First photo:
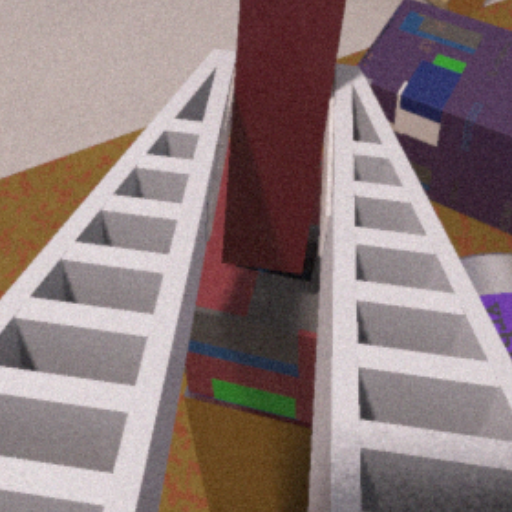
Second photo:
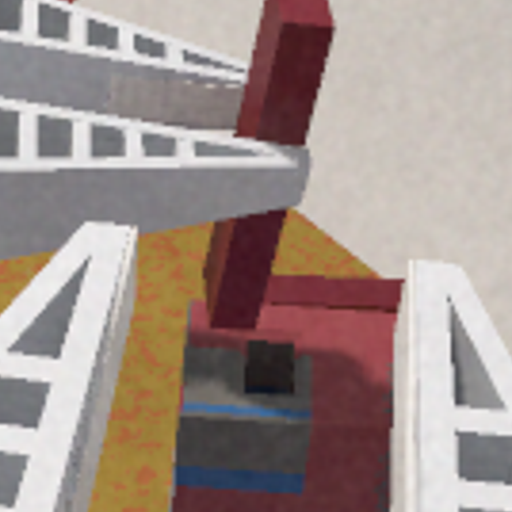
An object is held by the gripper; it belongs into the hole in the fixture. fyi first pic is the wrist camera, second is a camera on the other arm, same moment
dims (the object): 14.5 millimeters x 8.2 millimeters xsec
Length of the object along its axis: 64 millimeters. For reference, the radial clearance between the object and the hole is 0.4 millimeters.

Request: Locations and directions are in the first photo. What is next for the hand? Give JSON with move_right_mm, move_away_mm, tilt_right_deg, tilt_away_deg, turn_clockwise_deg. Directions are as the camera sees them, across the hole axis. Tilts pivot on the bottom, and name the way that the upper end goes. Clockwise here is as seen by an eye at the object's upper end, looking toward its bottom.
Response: {"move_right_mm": 2.6, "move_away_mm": 8.2, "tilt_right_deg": -6, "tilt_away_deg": -5, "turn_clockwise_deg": 8}
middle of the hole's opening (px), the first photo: (277, 250)
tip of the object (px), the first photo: (263, 250)
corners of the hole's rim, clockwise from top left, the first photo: (246, 224), (319, 238), (310, 277), (235, 261)
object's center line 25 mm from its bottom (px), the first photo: (275, 152)
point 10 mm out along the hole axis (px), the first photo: (276, 220)
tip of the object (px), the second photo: (228, 301)
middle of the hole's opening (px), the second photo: (270, 360)
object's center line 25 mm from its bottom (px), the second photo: (254, 194)
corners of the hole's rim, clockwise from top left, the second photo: (247, 332), (295, 336), (294, 390), (244, 386)
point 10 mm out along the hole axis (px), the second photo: (274, 318)
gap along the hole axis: 12.8 mm
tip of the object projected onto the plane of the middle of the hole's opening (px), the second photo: (223, 356)
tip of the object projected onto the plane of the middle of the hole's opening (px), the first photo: (265, 287)
